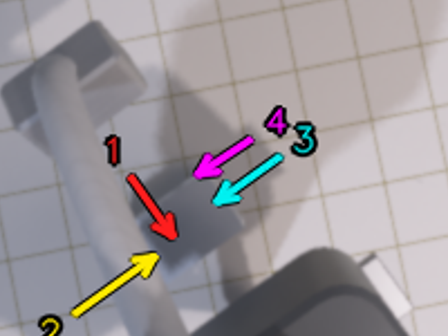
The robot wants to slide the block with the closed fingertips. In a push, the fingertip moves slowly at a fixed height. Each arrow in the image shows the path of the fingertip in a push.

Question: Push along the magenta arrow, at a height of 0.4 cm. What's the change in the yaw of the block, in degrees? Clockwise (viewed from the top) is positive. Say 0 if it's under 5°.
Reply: -21

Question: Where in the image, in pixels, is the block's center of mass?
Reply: (184, 225)

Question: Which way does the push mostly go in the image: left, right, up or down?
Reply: left

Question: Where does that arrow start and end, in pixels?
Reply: From (249, 140) to (198, 174)
